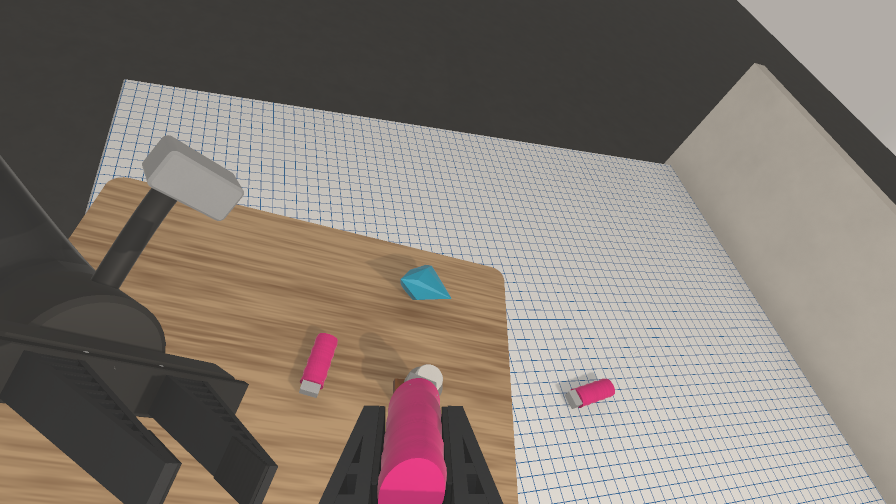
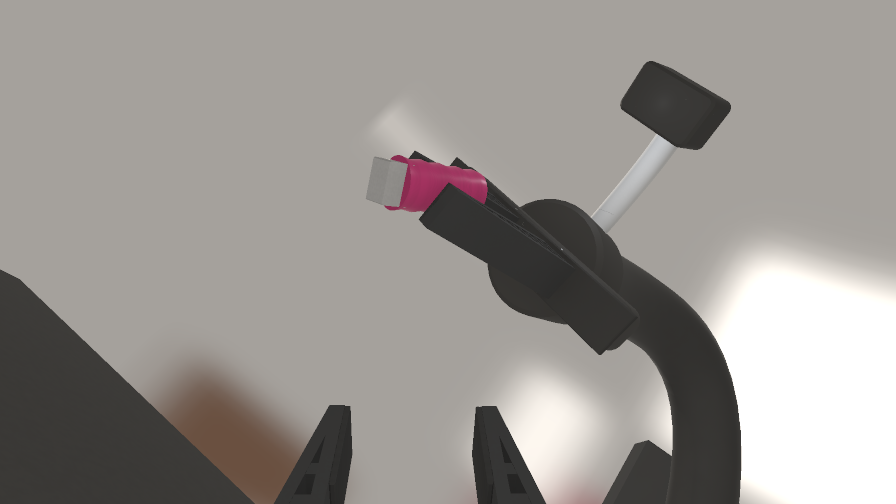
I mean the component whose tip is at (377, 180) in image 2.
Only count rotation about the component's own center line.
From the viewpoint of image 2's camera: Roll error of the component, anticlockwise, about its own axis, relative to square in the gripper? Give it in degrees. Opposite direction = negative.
22
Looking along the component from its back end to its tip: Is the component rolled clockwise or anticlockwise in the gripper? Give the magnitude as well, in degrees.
22° clockwise
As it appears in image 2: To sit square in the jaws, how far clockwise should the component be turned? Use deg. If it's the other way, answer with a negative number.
22
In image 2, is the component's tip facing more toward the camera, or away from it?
toward
